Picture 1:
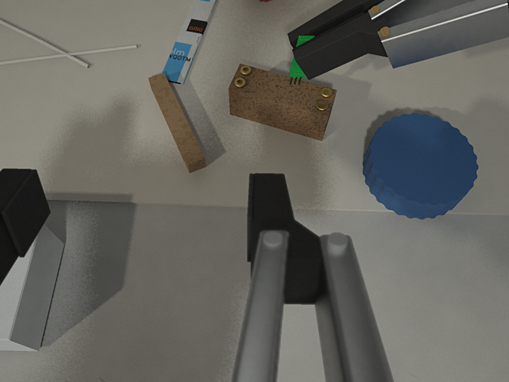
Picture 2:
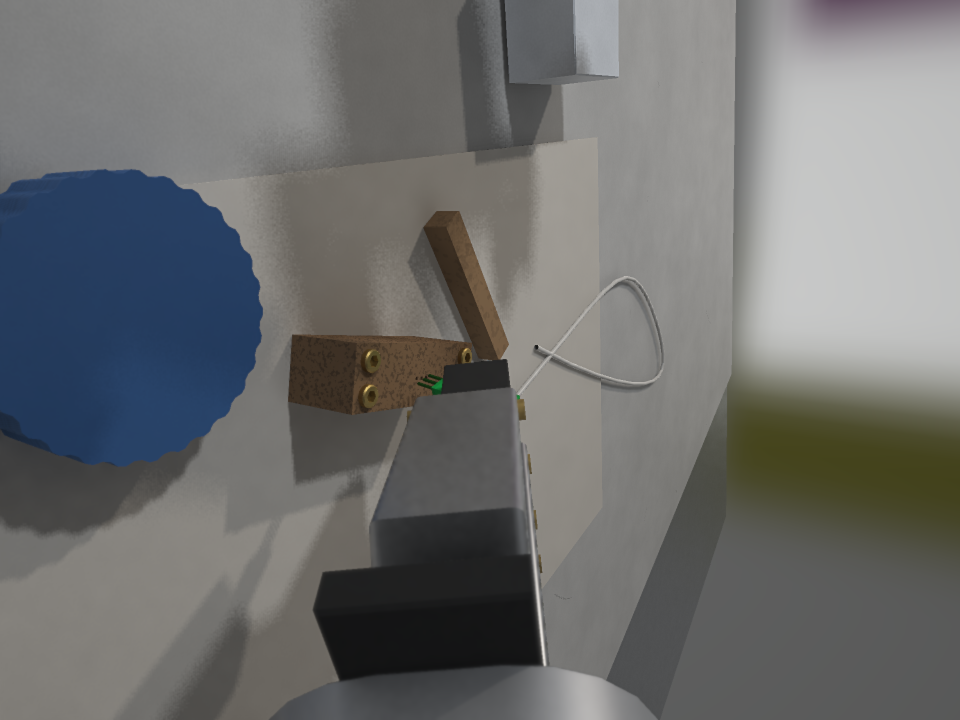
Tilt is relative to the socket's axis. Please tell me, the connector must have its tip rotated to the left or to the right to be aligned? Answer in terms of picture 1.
To the right.
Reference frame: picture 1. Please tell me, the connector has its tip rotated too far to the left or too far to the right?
Too far to the left.
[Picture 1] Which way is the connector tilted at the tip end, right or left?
Left
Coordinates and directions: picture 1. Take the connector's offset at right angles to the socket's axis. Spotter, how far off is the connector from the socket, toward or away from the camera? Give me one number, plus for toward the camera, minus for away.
+2.5 mm
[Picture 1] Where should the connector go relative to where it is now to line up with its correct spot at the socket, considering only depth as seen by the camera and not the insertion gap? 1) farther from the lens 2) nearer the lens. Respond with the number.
1
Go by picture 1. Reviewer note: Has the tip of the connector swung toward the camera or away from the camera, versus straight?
The tip has swung 6° toward the camera.
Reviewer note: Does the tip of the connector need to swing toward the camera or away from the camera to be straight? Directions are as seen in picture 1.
The tip needs to swing 6° away from the camera.
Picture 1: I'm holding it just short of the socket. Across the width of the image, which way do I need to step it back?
To the left.
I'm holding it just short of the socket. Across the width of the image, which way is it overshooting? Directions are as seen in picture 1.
To the right.
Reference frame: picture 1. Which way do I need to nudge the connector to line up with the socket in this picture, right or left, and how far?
Left, 7.6 mm
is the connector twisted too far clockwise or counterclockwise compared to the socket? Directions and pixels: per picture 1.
counterclockwise
